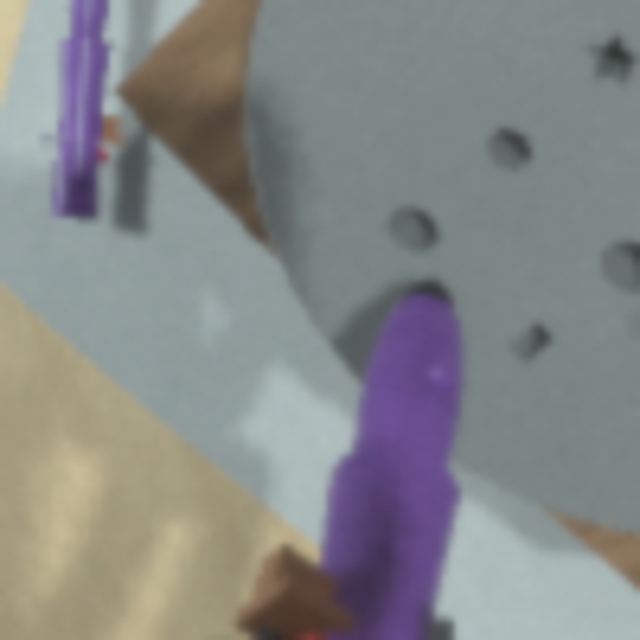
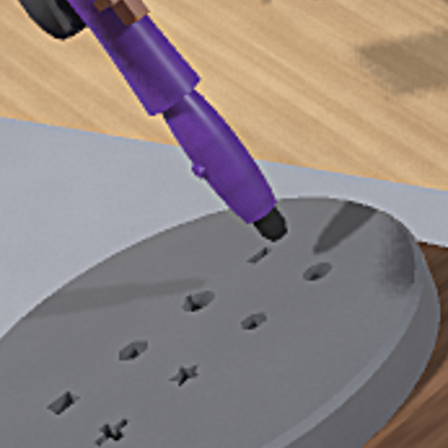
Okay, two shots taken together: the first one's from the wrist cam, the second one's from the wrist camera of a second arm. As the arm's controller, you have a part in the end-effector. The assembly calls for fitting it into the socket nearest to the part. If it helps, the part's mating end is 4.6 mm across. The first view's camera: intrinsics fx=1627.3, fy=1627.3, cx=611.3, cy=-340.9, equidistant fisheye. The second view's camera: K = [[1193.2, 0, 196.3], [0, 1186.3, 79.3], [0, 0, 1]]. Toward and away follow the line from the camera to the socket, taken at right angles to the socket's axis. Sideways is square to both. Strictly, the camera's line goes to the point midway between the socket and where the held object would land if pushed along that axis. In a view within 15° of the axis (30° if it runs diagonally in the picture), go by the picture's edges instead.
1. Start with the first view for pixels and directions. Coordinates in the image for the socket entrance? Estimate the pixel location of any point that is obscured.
[413, 230]
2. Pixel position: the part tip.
[430, 291]
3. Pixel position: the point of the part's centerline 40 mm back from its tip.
[377, 588]
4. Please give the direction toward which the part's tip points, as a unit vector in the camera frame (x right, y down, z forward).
[0.00, -0.19, 0.98]
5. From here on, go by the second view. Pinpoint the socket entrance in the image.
[317, 271]
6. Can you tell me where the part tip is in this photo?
[279, 235]
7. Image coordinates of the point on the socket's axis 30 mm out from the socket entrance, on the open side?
[247, 110]
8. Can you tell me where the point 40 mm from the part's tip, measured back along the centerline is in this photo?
[133, 41]
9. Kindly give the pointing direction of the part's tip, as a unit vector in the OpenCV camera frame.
[0.58, 0.79, 0.19]
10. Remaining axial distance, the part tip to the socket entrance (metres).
0.0069 m
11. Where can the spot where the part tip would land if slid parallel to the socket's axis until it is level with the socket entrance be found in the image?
[295, 271]
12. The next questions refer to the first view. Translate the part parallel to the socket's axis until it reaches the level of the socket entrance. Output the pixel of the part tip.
[454, 255]
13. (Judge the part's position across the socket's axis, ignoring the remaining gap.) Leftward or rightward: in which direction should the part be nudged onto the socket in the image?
Leftward
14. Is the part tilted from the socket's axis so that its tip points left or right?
left
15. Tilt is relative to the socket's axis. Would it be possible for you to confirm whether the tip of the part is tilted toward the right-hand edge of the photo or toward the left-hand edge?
It is tilted toward the left-hand edge.
